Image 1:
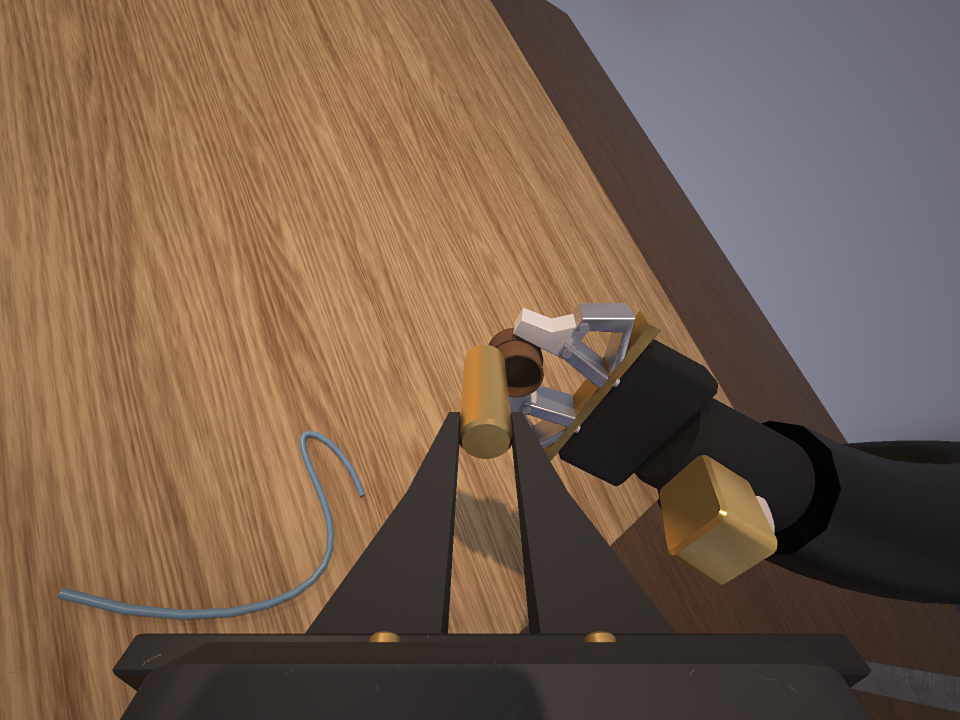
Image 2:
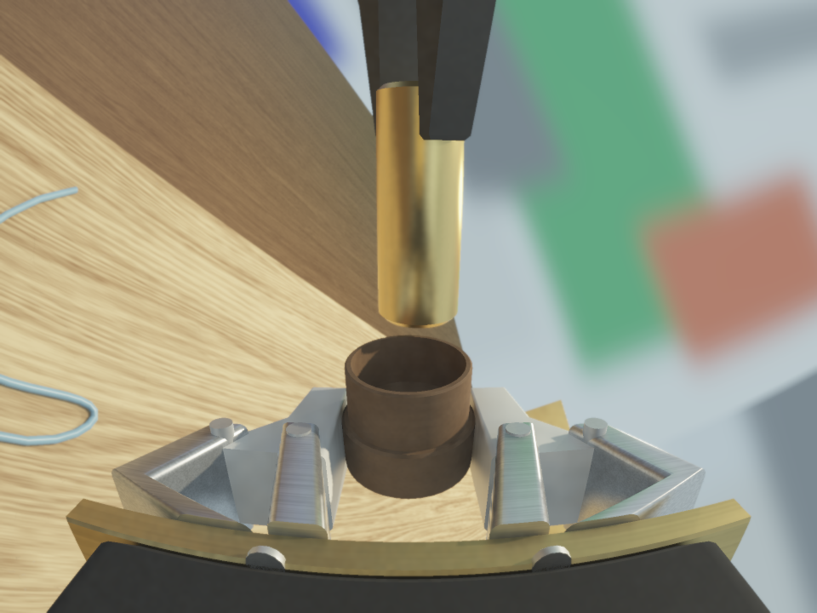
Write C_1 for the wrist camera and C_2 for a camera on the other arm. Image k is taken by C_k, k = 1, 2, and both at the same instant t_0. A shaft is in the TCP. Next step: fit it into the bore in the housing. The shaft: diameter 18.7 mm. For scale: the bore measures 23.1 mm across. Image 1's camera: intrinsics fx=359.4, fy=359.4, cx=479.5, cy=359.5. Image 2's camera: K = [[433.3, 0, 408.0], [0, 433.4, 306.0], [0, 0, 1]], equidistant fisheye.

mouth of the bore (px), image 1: (517, 376)
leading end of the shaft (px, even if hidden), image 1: (484, 361)
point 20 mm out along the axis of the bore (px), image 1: (520, 402)
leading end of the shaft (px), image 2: (418, 314)
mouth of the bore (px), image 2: (408, 361)
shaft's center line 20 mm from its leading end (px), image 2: (419, 230)
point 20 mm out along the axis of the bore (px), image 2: (408, 263)
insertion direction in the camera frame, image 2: [0.00, 0.93, 0.36]
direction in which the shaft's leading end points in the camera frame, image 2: [-0.01, 0.93, 0.37]
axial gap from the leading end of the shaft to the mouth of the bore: 2 mm
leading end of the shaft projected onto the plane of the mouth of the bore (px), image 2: (417, 323)
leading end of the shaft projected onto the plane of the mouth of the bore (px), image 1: (484, 358)
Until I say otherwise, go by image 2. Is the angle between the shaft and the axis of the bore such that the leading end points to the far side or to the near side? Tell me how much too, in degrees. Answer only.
far side, 1°
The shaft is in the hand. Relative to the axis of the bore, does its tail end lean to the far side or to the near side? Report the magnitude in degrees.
near side, 1°
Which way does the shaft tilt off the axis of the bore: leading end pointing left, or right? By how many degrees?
0°
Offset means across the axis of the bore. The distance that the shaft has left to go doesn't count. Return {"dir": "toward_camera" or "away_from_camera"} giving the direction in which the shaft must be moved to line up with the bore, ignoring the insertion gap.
{"dir": "toward_camera"}
